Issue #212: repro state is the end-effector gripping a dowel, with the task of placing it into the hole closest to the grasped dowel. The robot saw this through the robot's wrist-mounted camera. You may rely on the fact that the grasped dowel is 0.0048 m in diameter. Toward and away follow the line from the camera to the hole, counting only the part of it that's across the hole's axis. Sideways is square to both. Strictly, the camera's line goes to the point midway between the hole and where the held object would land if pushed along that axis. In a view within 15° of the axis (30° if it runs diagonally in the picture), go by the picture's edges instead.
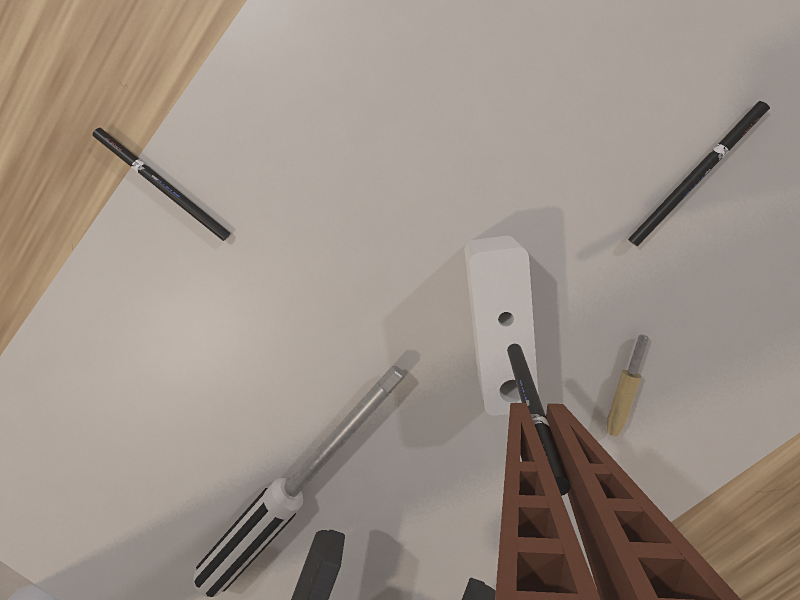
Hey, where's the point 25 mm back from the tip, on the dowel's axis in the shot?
[526, 387]

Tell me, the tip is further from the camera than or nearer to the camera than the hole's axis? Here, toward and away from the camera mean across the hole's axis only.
Further

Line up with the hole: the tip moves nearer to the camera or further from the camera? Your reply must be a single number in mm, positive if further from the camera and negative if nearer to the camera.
-1.9

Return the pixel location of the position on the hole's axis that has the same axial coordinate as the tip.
[517, 343]

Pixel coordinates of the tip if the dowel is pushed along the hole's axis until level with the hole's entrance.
[503, 325]

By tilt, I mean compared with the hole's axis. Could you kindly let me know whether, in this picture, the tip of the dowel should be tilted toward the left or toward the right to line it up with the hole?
The tip should be tilted toward the left.

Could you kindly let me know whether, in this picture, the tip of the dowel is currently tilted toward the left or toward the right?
The tip is tilted toward the right.

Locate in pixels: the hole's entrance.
[506, 319]

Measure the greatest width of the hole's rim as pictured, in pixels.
16

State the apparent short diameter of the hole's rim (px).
15

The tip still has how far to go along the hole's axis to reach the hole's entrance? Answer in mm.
24.1 mm

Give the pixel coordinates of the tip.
[514, 350]

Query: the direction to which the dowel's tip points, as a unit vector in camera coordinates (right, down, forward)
[0.10, -0.32, 0.94]
